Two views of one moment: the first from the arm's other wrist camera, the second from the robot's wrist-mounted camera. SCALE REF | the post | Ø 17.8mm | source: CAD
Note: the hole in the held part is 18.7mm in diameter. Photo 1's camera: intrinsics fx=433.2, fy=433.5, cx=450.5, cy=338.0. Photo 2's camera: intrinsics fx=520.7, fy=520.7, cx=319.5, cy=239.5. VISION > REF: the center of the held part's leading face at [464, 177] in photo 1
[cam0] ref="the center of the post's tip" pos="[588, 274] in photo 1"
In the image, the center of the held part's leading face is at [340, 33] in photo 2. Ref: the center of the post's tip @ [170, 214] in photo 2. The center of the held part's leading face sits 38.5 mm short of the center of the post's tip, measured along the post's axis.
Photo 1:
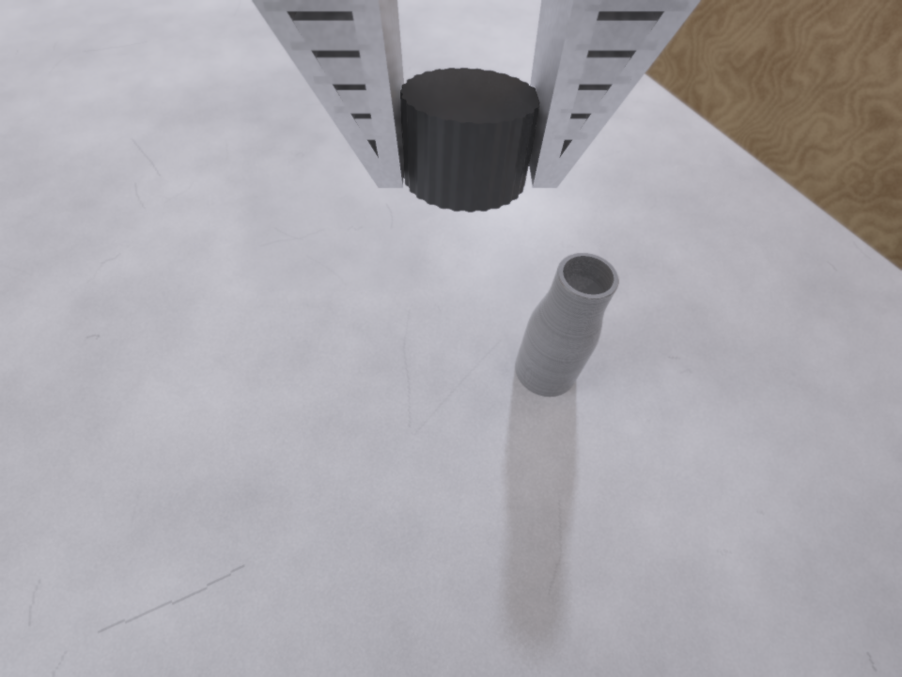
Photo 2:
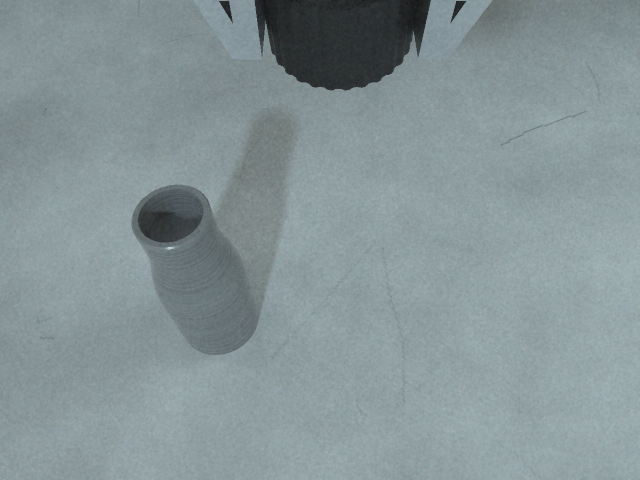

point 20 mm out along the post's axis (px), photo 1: [612, 221]
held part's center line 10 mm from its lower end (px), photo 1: [468, 126]
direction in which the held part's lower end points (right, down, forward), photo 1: [-0.05, 0.65, 0.76]
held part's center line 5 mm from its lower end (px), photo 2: [340, 9]
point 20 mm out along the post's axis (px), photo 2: [141, 154]
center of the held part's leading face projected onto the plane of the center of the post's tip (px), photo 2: [340, 178]
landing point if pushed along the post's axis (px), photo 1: [456, 297]
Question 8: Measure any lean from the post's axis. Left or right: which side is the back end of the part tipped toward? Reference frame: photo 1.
Left
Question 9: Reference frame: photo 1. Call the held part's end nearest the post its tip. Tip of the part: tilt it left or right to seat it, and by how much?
Left by 1.5°
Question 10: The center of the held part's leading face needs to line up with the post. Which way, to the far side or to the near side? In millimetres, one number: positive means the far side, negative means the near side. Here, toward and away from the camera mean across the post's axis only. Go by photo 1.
20
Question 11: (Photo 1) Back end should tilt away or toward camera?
toward
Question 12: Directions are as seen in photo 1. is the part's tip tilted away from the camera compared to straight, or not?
no
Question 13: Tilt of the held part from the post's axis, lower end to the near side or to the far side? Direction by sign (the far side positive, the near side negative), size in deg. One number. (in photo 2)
7.6
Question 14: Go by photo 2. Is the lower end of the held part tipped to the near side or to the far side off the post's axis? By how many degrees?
7.6° to the far side
